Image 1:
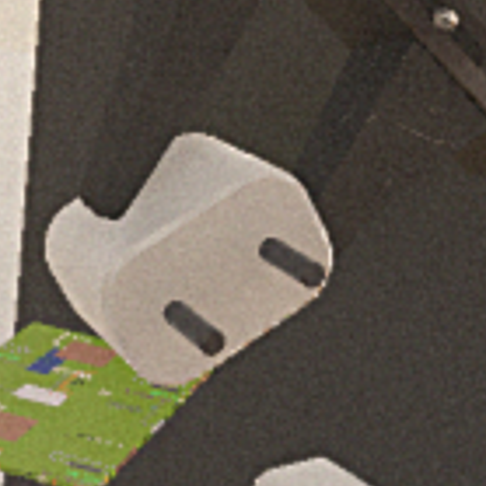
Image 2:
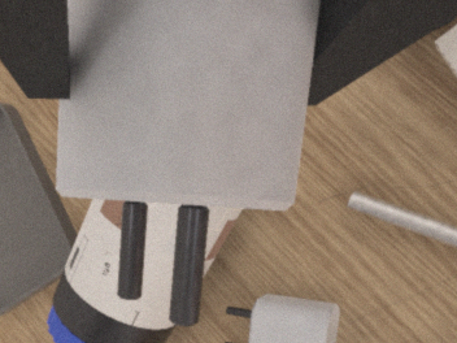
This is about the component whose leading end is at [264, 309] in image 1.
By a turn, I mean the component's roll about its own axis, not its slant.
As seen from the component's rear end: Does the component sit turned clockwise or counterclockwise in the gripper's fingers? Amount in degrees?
Counterclockwise, 19°
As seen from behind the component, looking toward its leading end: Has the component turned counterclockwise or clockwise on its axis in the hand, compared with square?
Counterclockwise
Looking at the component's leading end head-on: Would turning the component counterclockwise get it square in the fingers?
Yes
